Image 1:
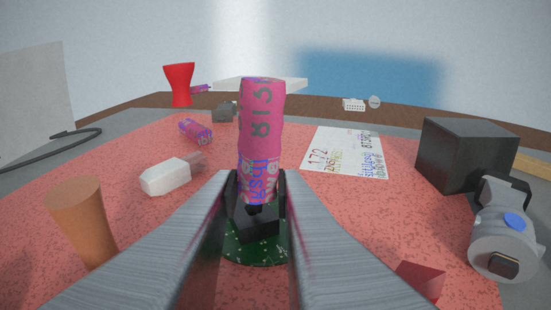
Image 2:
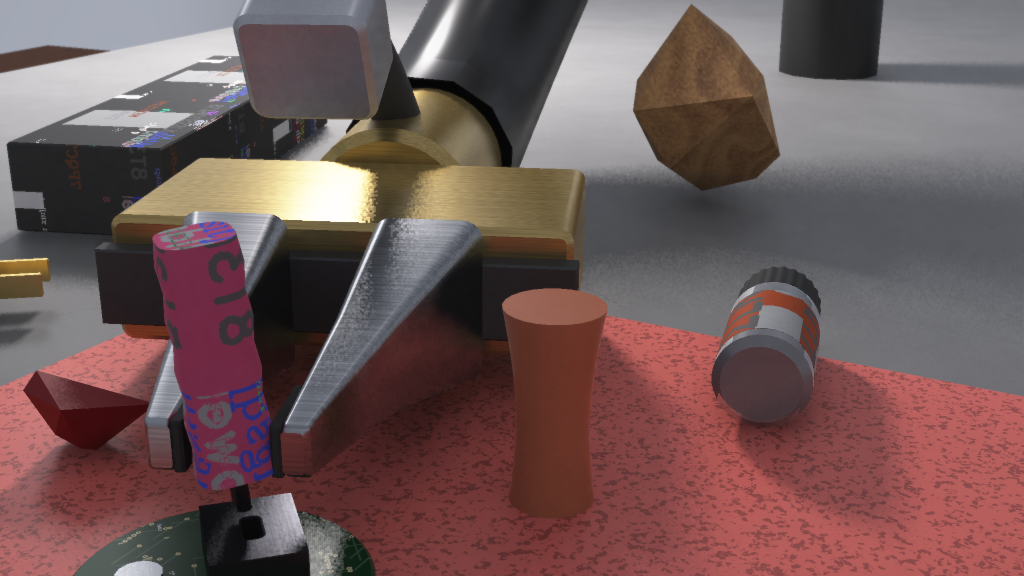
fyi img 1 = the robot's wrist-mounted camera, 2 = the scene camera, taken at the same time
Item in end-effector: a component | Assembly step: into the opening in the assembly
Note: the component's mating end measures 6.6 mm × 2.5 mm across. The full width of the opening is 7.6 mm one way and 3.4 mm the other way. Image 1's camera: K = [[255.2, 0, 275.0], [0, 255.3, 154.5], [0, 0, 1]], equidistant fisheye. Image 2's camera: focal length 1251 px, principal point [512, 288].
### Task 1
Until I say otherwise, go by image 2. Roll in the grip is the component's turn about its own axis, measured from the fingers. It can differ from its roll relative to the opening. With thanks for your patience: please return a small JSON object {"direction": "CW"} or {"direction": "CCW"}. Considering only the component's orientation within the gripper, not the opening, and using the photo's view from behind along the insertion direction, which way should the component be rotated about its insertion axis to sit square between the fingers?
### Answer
{"direction": "CW"}

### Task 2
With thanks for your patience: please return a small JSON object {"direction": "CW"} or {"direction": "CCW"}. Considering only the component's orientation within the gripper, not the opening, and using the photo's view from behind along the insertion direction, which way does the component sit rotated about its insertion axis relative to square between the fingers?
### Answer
{"direction": "CCW"}

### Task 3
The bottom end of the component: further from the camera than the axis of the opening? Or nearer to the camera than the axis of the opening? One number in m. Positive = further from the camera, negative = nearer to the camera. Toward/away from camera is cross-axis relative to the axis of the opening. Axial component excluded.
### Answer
0.0037

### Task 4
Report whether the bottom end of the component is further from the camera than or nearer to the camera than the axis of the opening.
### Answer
further

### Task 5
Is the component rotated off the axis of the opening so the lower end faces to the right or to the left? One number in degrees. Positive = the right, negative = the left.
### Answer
5

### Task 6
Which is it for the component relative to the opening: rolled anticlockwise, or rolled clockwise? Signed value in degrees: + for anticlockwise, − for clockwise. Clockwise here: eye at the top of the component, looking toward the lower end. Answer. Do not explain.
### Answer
6
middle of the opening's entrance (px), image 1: [250, 209]
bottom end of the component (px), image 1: [256, 208]
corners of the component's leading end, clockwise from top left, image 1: [249, 205], [255, 203], [262, 212], [257, 214]
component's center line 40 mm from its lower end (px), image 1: [261, 104]
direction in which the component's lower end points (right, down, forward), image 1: [-0.07, 0.92, 0.39]
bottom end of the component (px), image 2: [241, 503]
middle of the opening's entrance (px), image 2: [252, 527]
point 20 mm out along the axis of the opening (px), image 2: [244, 420]
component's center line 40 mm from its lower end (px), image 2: [203, 284]
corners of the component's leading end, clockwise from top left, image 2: [230, 497], [244, 493], [253, 510], [238, 514]
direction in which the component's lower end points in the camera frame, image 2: [0.08, 0.93, 0.35]
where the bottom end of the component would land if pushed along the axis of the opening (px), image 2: [242, 517]
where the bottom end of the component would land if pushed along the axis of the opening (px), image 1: [256, 214]

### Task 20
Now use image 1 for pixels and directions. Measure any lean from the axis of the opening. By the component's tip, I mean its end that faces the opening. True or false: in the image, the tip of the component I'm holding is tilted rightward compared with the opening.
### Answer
False

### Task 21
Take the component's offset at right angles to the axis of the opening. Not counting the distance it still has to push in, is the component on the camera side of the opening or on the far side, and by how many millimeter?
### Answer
On the camera side, 3.3 mm.

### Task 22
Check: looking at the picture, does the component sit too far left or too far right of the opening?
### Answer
Too far right

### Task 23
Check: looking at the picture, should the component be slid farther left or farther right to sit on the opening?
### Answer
Farther left
